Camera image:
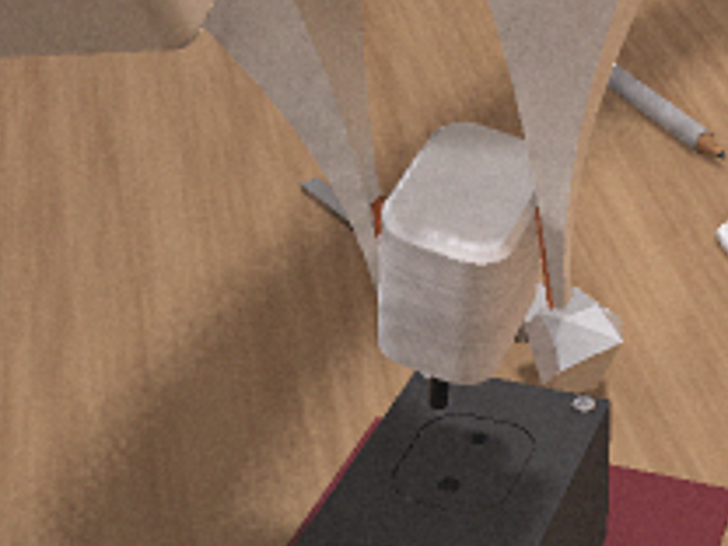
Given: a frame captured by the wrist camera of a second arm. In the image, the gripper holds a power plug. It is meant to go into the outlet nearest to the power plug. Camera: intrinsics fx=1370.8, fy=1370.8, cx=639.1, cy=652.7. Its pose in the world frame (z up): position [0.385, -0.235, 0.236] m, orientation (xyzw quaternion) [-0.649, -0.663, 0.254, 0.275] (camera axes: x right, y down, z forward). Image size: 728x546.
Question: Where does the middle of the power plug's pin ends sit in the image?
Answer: [452, 377]

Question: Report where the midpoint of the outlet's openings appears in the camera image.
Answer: [463, 461]

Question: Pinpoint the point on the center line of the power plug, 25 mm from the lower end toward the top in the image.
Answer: [461, 292]

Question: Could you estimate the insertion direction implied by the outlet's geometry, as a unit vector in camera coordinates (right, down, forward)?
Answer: [-0.04, 0.69, 0.72]

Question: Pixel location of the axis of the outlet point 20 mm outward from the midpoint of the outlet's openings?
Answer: [459, 391]

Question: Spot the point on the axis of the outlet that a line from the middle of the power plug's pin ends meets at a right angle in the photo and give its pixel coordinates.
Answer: [458, 378]

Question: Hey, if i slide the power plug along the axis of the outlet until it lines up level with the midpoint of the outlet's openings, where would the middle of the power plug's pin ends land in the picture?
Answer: [459, 459]

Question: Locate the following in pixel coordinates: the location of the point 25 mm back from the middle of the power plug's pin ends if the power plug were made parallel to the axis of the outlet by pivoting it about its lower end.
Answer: [445, 279]

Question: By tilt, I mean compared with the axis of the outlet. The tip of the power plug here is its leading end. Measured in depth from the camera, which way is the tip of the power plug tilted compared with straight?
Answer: Away from the camera

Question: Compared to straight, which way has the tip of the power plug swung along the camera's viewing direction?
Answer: Away from the camera

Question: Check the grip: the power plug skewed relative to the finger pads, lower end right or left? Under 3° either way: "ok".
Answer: Left

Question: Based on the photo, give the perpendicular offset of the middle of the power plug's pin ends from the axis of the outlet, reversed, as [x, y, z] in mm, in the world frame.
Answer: [0.5, 1.2, 0.0]

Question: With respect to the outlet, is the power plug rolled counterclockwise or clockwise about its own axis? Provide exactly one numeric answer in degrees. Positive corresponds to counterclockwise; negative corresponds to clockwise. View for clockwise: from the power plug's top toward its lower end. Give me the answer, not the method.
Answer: 0

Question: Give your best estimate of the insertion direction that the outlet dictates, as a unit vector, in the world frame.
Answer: [0.00, 0.00, -1.00]

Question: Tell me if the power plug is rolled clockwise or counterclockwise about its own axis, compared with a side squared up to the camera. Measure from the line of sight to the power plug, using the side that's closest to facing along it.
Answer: Clockwise

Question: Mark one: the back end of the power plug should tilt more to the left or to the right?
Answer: left

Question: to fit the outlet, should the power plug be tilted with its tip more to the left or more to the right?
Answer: right

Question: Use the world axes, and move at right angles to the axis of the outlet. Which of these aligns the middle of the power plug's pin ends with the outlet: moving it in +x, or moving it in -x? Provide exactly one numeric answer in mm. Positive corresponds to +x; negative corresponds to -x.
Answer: 0.5

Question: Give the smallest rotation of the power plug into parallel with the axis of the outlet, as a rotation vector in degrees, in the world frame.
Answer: [9, -10, 0]
